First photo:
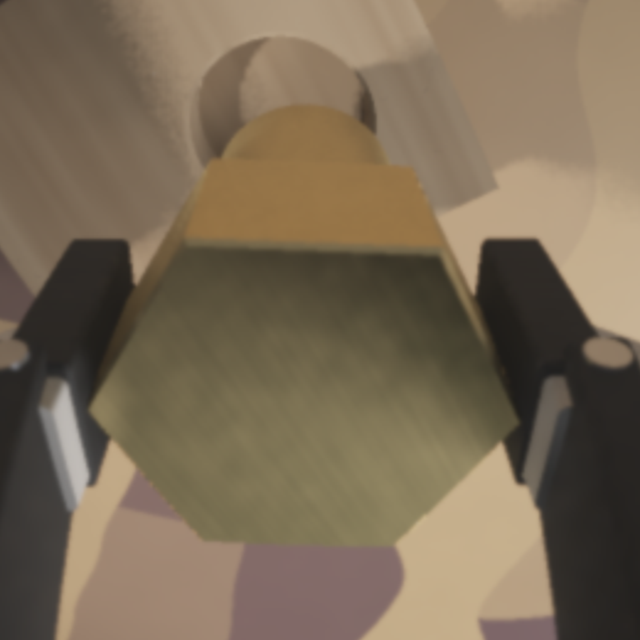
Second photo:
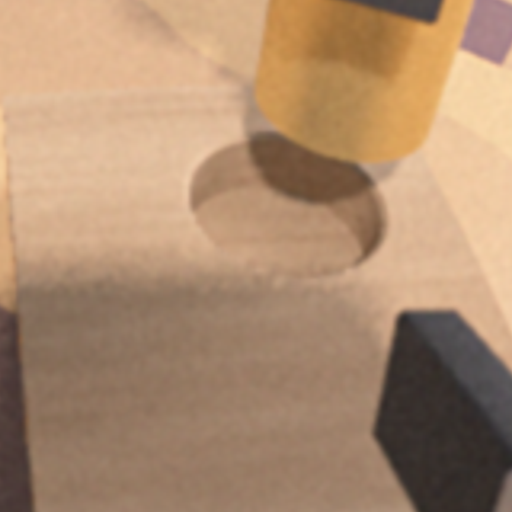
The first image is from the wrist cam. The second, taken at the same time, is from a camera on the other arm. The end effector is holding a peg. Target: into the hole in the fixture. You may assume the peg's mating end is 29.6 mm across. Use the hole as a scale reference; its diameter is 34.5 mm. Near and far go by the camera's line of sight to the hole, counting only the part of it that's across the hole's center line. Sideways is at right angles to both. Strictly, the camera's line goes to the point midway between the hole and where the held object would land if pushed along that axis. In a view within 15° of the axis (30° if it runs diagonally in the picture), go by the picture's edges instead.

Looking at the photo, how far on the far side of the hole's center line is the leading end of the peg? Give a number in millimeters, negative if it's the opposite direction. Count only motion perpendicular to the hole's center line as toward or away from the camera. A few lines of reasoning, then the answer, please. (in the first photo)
The first photo: leading end at [304, 190], hole at [279, 127]
The second photo: leading end at [343, 101], hole at [287, 199]
Let g be the gap along the axis, d the offset away from the first photo's camera, and s the offset to the right in the first photo
s ≈ 5.0 mm
In the first photo it looks 10.0 mm out along the axis: 0.29 g + 0.95 d - 0.06 s = 10.0
In the second photo it looks 17.6 mm out along the axis: 0.75 g - 0.07 d + 0.66 s = 17.6
Solving: g = 19.5 mm, d = 4.9 mm
Answer: +4.9

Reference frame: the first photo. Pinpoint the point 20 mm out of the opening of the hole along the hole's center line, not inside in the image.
[275, 162]

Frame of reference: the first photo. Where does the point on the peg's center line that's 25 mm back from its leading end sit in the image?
[305, 259]

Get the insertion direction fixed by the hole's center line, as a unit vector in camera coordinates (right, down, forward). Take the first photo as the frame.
[0.00, -0.44, 0.90]

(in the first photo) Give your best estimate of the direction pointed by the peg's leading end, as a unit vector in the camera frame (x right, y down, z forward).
[0.00, -0.44, 0.90]

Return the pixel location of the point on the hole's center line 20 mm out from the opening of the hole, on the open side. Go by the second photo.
[309, 107]

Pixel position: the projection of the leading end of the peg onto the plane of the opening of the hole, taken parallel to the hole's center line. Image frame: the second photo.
[320, 190]

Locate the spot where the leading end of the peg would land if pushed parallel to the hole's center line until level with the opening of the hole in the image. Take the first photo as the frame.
[304, 152]

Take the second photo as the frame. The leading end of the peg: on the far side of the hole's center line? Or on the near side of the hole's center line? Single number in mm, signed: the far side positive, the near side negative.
+4.6

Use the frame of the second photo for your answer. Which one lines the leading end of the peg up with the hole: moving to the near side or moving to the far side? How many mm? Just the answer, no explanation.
4.6 mm to the near side

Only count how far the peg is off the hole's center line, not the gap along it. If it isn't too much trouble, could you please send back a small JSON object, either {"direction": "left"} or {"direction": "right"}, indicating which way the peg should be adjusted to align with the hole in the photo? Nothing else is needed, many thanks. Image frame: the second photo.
{"direction": "left"}

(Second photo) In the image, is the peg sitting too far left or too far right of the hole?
Right
